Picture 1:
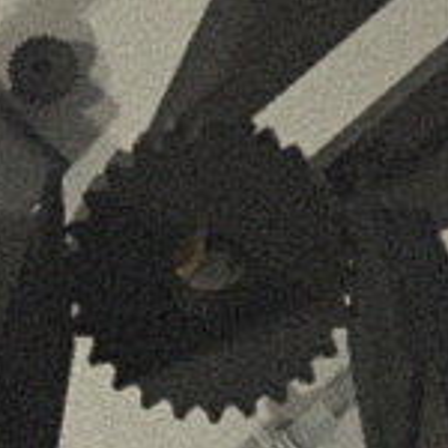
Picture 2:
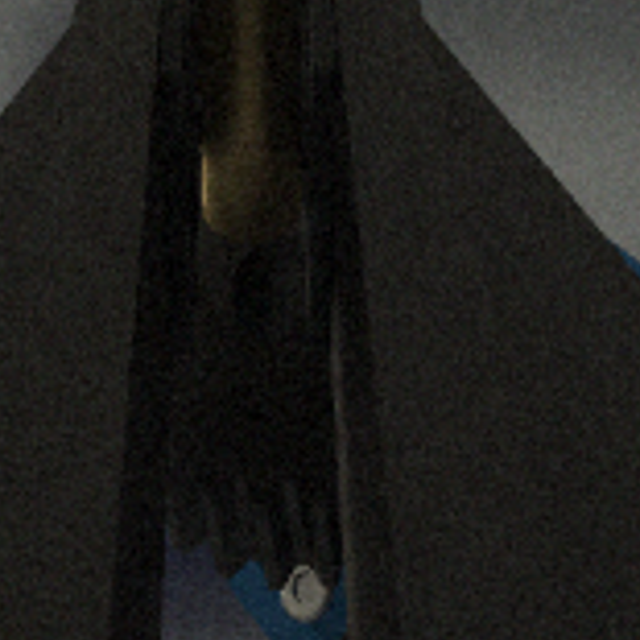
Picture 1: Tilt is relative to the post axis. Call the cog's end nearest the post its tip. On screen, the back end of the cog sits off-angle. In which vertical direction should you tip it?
Up
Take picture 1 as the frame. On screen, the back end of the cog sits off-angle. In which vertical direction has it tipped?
Down
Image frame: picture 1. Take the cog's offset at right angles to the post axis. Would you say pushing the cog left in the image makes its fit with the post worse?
No
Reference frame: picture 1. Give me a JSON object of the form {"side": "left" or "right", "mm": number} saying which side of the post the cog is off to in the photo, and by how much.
{"side": "right", "mm": 3.3}
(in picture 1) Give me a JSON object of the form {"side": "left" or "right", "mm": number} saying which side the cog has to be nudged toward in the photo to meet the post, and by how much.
{"side": "left", "mm": 3.3}
